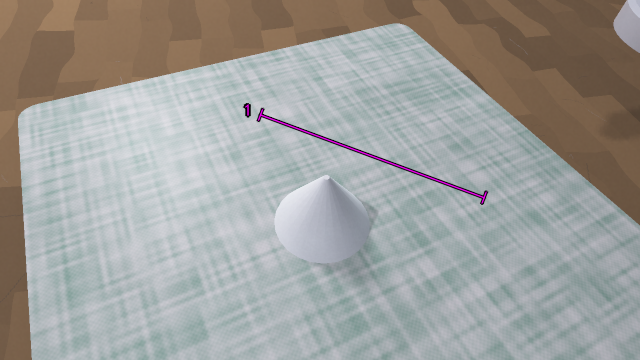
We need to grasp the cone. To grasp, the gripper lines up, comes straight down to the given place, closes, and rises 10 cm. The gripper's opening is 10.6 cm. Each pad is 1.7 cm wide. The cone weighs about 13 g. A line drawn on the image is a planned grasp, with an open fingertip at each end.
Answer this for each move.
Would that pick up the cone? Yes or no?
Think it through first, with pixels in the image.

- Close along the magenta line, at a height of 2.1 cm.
Open fingertips: (260, 114) and (484, 197)
Way in: clear.
Between the pads: nothing. They close 1.2 cm to the side of it.
Answer: No
